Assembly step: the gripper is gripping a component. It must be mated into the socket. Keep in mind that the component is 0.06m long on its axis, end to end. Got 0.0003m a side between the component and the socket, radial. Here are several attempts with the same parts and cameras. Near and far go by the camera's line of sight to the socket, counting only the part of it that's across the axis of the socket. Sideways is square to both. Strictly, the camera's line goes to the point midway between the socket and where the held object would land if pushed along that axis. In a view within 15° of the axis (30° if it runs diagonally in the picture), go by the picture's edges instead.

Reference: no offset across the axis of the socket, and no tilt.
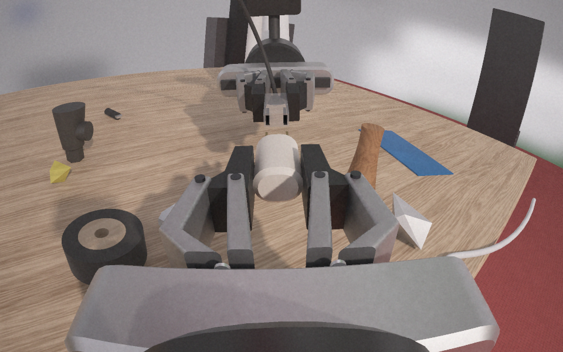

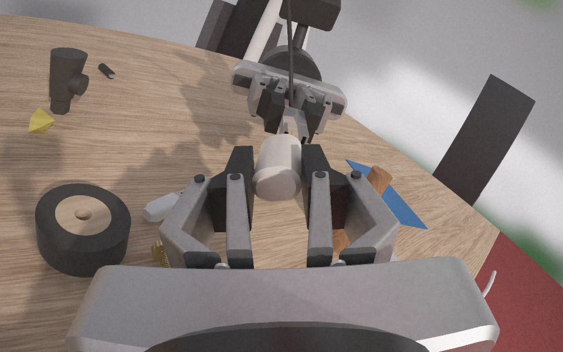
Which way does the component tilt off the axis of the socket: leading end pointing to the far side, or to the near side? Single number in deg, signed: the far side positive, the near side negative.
1
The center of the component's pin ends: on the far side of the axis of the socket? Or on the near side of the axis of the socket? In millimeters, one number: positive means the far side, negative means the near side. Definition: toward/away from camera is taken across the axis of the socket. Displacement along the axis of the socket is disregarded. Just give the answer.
-7.5
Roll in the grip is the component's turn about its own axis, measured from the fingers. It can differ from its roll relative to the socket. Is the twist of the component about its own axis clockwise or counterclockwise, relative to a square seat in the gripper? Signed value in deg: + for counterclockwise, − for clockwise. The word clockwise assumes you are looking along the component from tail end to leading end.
11
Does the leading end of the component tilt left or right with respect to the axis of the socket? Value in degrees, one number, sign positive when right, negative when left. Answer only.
4
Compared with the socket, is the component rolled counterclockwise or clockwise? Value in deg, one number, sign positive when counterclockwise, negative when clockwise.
29
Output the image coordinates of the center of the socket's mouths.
(294, 139)
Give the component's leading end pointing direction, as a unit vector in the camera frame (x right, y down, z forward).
[0.07, -0.51, 0.86]

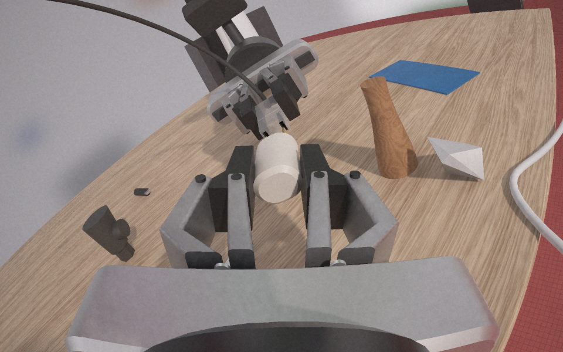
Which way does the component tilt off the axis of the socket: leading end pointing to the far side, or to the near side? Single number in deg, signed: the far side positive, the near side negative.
3
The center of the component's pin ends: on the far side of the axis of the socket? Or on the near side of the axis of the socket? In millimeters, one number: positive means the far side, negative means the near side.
-0.2
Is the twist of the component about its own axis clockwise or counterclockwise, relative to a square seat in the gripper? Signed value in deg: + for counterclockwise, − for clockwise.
29
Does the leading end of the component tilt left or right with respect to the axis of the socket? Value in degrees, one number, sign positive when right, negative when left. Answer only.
6
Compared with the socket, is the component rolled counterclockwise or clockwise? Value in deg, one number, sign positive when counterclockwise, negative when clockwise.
-1
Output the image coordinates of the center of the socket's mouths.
(275, 131)
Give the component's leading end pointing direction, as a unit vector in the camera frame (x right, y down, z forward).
[-0.02, -0.51, 0.86]

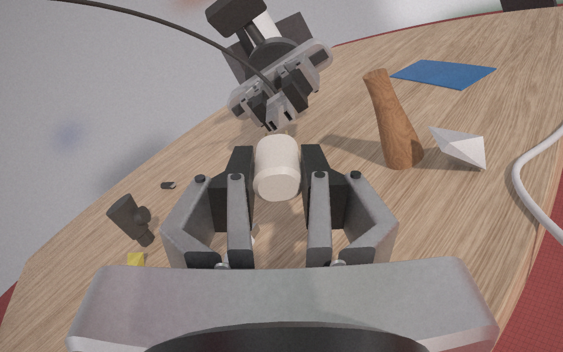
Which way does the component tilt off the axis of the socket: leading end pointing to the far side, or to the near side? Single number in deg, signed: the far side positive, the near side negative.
0
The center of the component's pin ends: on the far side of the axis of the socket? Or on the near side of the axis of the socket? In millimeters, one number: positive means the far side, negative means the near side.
1.8
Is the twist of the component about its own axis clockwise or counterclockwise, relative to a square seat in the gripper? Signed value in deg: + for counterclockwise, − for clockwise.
7
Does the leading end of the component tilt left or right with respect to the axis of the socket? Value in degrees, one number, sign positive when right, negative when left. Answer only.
0
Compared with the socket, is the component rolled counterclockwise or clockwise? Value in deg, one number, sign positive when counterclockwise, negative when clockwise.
-26
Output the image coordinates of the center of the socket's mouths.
(280, 120)
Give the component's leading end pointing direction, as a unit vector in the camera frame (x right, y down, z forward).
[-0.02, -0.51, 0.86]

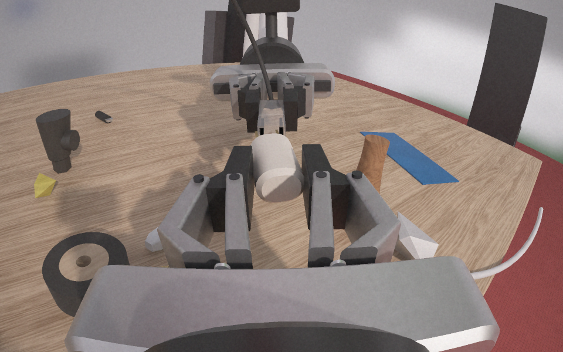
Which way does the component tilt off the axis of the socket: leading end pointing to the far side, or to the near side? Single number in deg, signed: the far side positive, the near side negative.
0
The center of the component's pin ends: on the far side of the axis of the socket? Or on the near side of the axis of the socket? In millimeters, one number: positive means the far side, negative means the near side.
-1.3
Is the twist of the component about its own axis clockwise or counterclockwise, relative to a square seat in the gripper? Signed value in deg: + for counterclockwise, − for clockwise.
0
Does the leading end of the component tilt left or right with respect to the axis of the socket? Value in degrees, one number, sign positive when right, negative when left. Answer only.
-8
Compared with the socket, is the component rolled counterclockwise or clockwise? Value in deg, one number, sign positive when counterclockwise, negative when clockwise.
0
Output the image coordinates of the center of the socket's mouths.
(271, 133)
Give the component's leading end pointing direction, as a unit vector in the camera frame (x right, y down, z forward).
[-0.16, -0.53, 0.83]

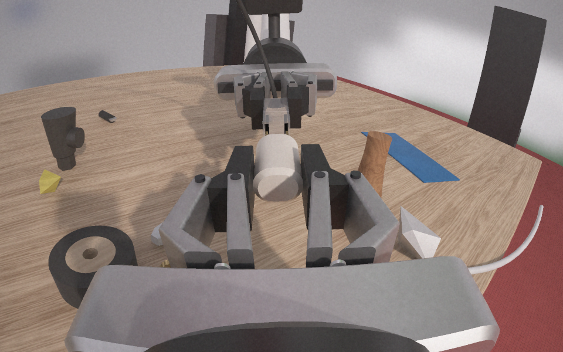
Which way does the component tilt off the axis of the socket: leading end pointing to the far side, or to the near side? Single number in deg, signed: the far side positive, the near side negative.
0
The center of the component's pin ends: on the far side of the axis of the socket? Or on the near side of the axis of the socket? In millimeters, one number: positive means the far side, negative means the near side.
0.1
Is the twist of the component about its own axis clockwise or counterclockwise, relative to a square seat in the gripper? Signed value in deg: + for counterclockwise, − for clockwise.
0
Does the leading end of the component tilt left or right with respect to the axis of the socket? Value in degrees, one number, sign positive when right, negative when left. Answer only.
0
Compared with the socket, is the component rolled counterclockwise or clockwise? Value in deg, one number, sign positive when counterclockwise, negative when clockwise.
0
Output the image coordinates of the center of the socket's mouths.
(276, 128)
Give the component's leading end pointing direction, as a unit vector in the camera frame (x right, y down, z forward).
[-0.02, -0.52, 0.85]

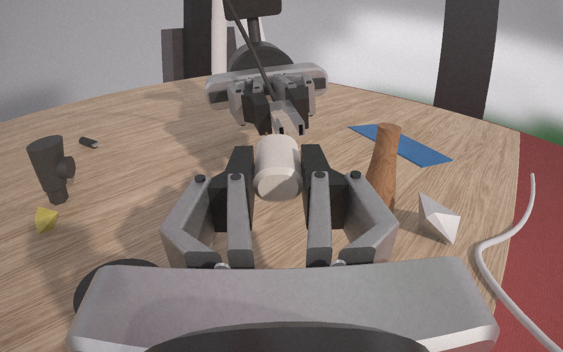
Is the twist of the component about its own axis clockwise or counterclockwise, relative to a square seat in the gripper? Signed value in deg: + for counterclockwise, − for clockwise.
0
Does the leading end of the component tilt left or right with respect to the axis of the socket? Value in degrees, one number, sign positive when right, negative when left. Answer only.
8
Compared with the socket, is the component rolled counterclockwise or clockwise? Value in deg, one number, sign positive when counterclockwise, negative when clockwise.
-4
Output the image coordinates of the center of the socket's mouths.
(291, 131)
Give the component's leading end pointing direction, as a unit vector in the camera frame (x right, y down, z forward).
[-0.02, -0.51, 0.86]

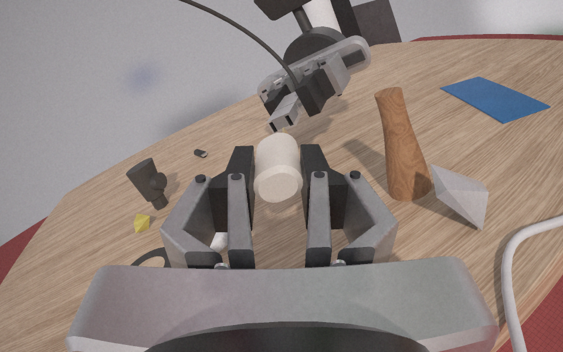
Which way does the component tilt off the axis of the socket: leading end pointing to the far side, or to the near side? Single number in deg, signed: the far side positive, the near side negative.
11
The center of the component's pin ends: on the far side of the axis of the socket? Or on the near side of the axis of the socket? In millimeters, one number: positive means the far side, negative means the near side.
0.8
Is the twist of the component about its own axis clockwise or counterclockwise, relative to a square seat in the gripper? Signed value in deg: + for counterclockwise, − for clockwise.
28
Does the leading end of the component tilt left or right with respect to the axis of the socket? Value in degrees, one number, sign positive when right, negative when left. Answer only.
-12
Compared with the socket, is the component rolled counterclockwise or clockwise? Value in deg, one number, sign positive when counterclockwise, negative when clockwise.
-1
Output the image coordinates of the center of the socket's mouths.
(281, 123)
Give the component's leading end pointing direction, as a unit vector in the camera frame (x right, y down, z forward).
[-0.02, -0.51, 0.86]
